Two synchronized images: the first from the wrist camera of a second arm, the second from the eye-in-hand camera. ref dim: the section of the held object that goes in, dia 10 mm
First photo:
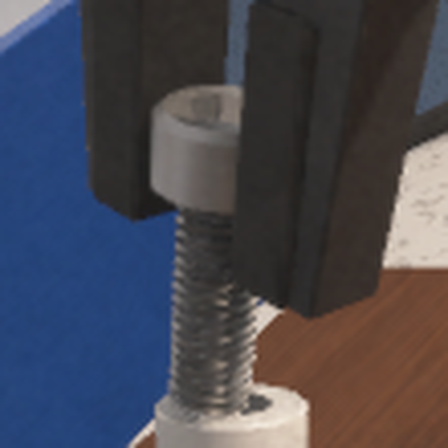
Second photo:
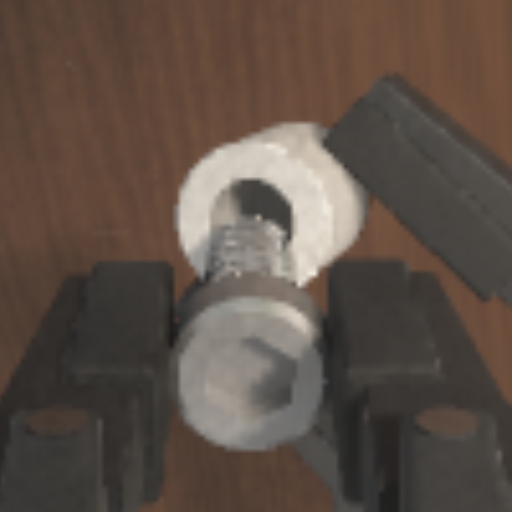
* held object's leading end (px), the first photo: x=209, y=398
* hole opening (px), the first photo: x=231, y=403
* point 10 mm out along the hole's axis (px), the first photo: x=229, y=323
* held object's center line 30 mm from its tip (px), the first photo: x=225, y=158
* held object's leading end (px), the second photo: x=250, y=255
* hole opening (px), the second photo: x=251, y=222
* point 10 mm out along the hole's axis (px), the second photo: x=226, y=237
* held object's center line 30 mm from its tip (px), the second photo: x=250, y=356
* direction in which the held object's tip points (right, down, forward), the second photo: [0.04, -0.32, 0.95]
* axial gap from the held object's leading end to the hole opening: 2 mm
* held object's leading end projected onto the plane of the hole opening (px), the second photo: x=254, y=253
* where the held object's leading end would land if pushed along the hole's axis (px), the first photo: x=209, y=410
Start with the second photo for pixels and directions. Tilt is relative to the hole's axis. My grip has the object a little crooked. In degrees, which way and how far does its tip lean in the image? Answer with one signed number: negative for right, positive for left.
16°
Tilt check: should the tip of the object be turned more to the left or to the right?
right
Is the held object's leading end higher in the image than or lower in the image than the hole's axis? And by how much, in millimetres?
lower, 4 mm
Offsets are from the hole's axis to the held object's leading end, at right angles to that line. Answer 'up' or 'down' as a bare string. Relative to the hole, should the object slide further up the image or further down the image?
up
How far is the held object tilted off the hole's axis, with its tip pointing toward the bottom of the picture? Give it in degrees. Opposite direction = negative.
-8
